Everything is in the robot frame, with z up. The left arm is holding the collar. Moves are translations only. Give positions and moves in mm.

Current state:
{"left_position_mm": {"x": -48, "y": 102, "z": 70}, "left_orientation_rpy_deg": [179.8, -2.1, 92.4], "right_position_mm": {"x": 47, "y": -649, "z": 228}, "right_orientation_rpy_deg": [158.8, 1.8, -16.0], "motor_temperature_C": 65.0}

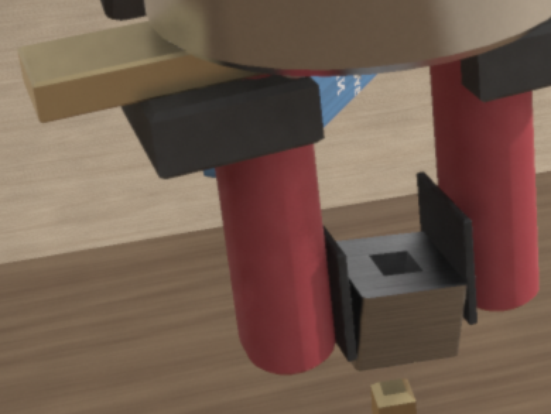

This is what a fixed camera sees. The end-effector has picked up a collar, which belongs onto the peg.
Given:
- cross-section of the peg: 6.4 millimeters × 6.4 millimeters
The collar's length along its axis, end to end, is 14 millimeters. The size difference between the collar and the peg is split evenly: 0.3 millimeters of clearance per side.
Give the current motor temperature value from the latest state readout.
65.0 C

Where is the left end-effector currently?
{"x": -48, "y": 102, "z": 70}

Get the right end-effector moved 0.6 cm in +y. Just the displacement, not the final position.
{"x": 0, "y": 6, "z": 0}

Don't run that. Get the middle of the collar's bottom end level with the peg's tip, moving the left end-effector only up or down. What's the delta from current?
{"x": 0, "y": 0, "z": -9}
